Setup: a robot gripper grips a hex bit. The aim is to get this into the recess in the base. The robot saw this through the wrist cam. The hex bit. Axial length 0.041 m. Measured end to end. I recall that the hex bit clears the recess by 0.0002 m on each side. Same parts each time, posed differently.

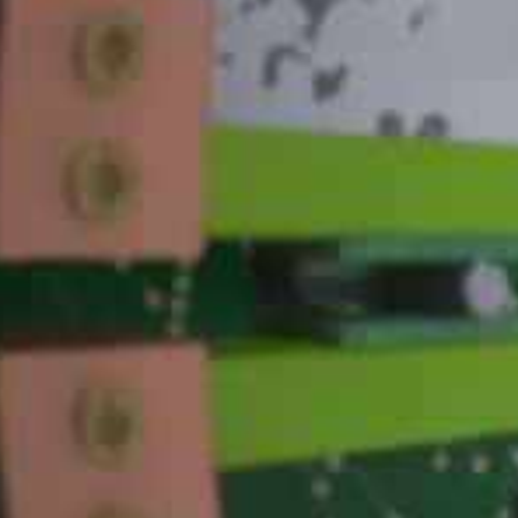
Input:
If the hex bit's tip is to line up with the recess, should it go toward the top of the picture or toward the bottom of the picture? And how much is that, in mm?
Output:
0.0 mm
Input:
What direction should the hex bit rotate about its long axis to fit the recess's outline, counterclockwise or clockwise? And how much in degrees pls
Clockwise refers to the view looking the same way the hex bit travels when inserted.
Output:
2 degrees counterclockwise
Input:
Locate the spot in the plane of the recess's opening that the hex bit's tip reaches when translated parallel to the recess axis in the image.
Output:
(308, 279)

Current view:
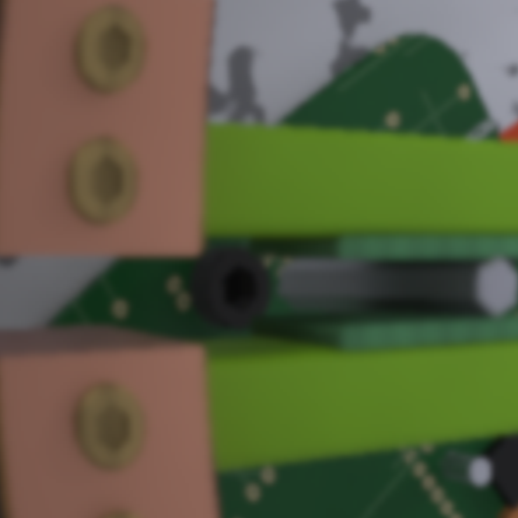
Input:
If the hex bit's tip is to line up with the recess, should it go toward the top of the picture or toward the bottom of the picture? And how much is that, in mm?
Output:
0.8 mm down
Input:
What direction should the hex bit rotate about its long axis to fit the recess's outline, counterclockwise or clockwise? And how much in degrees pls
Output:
12 degrees counterclockwise
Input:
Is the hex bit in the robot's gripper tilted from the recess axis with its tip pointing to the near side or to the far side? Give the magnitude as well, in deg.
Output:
3 degrees to the near side
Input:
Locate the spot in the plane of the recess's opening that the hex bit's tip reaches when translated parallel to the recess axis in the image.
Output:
(233, 281)

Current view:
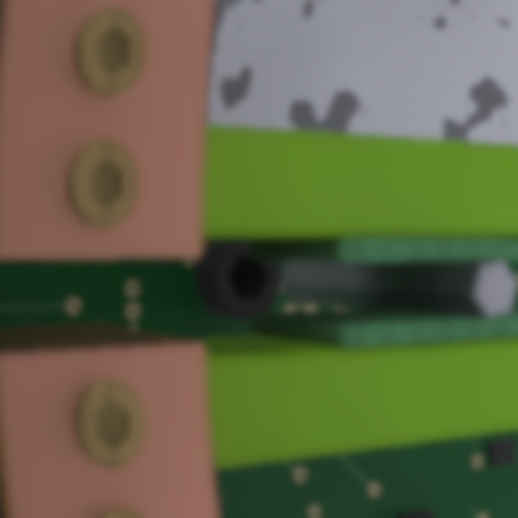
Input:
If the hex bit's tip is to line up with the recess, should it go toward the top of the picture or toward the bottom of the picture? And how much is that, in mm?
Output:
0.1 mm down
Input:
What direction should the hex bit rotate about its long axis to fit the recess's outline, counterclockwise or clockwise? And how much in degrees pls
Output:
10 degrees clockwise
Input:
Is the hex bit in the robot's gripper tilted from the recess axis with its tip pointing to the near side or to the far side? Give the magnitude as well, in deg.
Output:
2 degrees to the near side
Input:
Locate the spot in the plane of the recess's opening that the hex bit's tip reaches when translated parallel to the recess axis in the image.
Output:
(261, 277)

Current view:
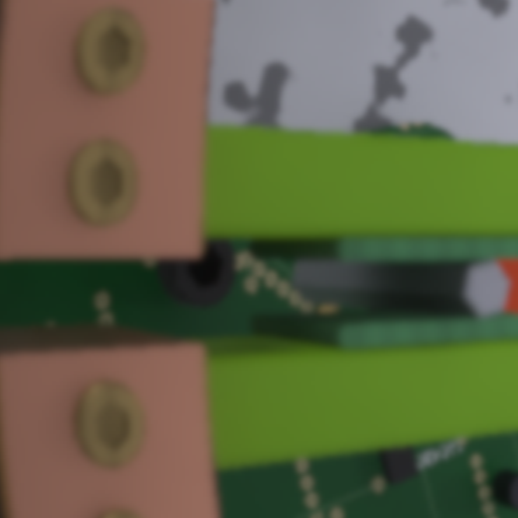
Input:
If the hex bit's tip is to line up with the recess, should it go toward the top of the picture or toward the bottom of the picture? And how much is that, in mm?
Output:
0.8 mm up
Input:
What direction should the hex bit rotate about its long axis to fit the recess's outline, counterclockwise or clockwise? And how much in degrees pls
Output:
0 degrees
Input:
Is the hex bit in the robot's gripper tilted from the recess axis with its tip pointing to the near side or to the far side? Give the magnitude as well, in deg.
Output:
0 degrees
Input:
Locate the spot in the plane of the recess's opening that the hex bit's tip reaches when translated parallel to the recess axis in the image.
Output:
(239, 275)

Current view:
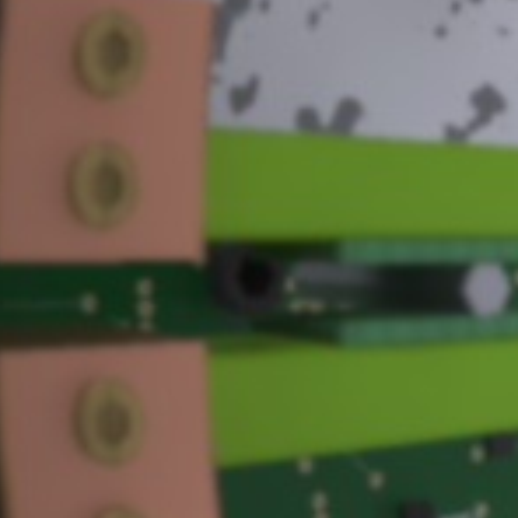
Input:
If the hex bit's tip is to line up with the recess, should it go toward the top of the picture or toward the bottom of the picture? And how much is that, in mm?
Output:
0.0 mm
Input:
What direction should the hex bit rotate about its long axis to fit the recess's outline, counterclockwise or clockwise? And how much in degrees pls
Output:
0 degrees
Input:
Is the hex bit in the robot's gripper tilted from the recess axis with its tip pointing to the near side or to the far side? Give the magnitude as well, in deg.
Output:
0 degrees
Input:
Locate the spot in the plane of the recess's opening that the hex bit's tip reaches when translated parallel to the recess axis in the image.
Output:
(255, 276)

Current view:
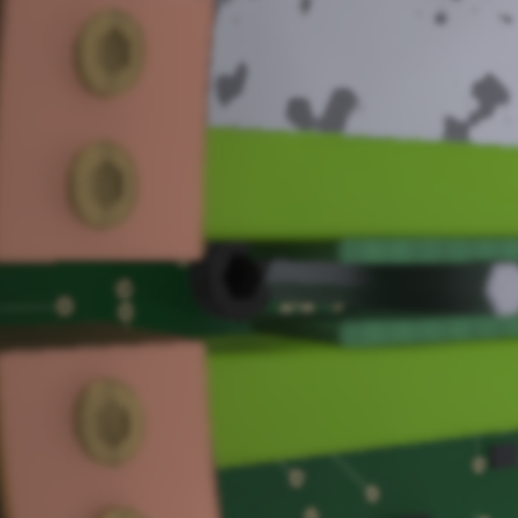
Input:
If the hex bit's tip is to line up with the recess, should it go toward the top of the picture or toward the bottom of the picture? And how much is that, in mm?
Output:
0.1 mm down
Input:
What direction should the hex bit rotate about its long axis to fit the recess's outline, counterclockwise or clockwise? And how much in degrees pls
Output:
2 degrees clockwise
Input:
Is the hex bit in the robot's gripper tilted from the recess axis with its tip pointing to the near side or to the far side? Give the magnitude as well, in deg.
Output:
8 degrees to the near side
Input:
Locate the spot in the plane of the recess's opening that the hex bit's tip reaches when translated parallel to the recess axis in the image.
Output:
(252, 277)

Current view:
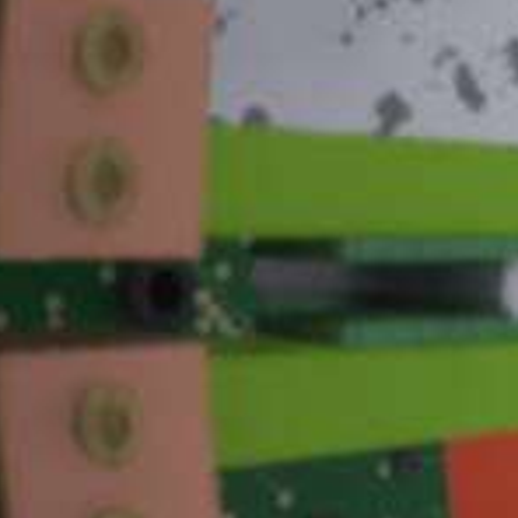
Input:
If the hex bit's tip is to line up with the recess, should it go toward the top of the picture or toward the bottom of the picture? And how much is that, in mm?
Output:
2.2 mm down
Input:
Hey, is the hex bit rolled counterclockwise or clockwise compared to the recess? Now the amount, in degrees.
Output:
12 degrees counterclockwise
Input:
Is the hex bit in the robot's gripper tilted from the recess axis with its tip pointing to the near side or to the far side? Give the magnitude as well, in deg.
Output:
7 degrees to the near side
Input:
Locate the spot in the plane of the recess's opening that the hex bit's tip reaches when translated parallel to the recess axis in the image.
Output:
(184, 272)

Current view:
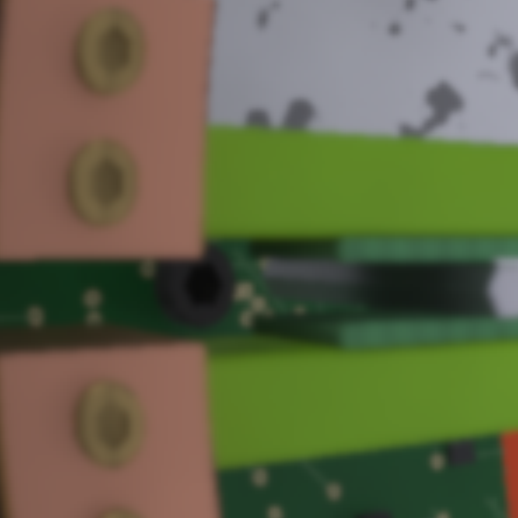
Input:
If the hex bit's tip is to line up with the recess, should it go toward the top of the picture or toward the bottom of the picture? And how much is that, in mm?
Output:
1.6 mm down
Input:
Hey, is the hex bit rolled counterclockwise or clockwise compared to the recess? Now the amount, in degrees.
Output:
1 degree clockwise
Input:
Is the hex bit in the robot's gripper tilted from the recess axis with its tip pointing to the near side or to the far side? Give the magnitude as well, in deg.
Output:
9 degrees to the near side
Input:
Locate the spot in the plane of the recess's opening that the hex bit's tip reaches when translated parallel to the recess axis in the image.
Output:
(223, 271)
